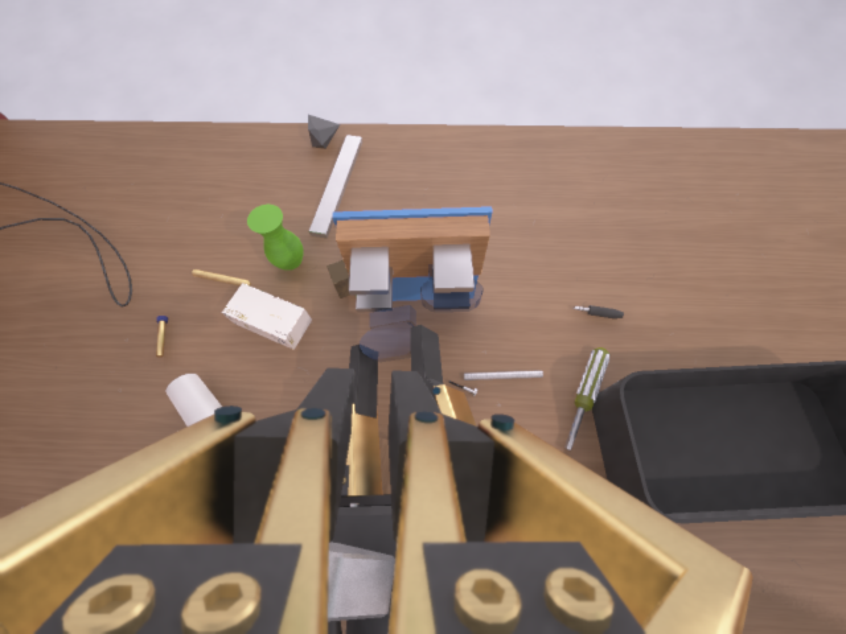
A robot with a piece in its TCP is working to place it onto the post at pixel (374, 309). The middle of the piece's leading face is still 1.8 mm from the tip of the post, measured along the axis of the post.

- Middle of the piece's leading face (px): (393, 311)
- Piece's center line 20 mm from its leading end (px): (392, 338)
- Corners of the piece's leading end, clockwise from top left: (369, 312), (409, 304), (416, 310), (377, 318)
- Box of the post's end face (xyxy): [355, 307, 392, 312]
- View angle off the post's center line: 64.9 degrees
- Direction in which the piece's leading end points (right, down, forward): [-0.02, -0.93, 0.37]
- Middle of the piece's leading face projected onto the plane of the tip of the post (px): (393, 309)
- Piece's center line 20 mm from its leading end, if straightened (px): (392, 338)
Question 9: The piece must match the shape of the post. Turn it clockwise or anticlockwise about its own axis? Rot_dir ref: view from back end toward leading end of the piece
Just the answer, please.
Clockwise
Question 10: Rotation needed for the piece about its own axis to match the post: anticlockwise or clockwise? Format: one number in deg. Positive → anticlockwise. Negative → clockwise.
-22.3
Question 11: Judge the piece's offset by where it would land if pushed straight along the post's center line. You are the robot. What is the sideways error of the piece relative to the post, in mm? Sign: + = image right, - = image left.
+13.1 mm
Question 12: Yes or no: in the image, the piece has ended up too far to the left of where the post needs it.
No
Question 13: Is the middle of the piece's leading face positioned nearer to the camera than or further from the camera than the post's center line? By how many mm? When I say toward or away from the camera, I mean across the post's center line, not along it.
Nearer, 1.6 mm
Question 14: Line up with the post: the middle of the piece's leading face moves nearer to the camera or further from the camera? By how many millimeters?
Further, 1.6 mm
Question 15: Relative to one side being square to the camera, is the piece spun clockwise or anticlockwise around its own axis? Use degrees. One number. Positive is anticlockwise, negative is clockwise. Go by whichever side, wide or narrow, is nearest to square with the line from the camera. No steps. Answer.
27.5
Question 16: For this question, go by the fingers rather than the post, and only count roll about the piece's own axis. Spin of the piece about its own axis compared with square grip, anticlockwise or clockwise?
Clockwise
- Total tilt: 2.1 degrees
